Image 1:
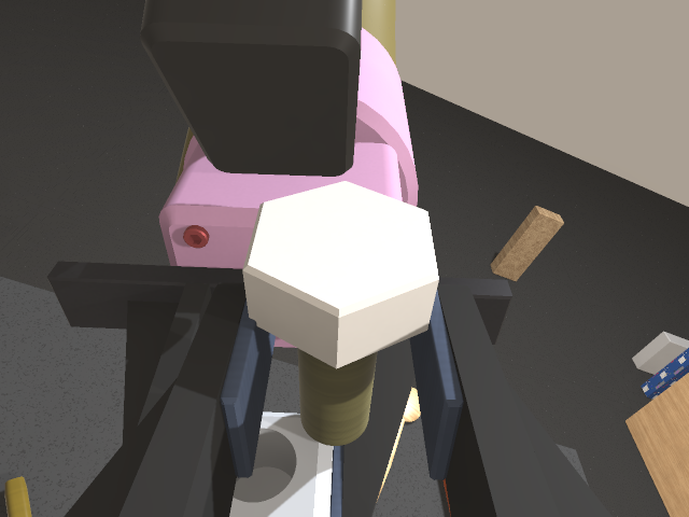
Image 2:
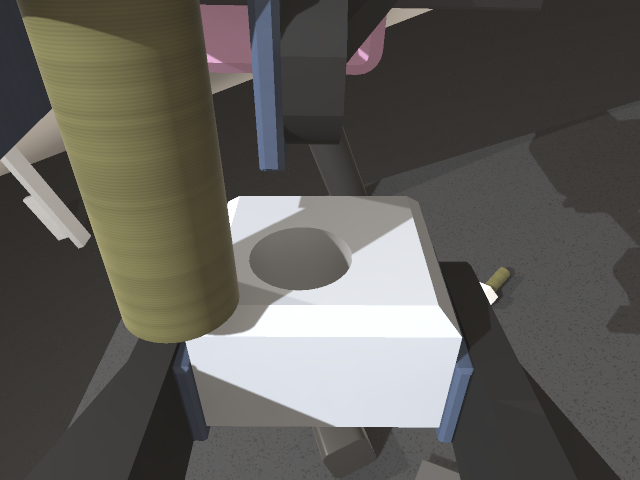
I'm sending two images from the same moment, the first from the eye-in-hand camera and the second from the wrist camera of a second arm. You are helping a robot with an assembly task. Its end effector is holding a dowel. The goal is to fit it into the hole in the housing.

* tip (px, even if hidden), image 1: [334, 415]
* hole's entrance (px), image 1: [257, 463]
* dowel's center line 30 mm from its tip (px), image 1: [341, 267]
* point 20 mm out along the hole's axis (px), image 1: [243, 372]
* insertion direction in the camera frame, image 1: [-0.03, 0.77, 0.64]
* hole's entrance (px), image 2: [300, 256]
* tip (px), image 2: [183, 305]
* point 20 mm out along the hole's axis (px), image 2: [294, 54]
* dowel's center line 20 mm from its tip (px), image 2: [130, 76]
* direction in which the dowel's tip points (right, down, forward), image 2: [0.01, 0.83, 0.55]
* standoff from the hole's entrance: 0 mm
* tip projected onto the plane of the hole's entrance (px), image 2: [183, 307]
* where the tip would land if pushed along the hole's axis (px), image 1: [334, 416]
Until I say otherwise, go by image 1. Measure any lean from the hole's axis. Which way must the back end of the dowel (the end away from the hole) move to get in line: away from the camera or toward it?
Away from the camera
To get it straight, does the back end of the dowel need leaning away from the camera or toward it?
Away from the camera
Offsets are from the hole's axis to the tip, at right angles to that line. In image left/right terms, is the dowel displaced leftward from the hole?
No
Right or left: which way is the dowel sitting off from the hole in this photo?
right
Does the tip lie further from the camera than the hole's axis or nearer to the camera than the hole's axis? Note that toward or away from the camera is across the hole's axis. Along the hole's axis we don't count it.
further
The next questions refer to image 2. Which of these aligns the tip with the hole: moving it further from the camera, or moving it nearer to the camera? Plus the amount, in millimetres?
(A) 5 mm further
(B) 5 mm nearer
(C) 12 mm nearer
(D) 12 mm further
A
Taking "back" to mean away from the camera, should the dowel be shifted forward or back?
back
